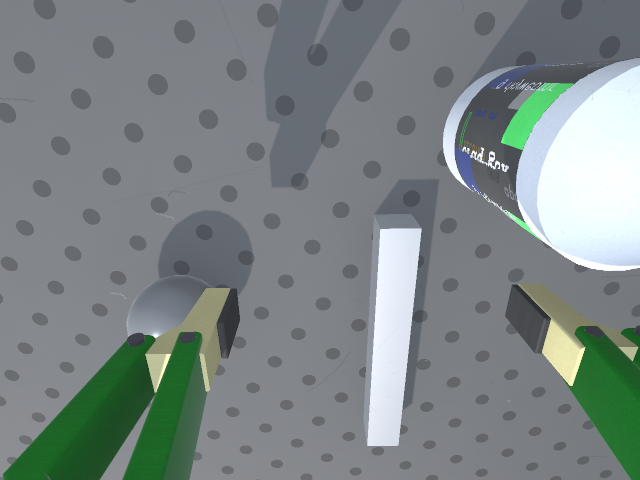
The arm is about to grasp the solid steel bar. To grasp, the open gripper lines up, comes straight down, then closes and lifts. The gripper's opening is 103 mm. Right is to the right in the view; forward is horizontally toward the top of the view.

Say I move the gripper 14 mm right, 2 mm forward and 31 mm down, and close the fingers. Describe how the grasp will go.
It's held firmly, and lifts cleanly.
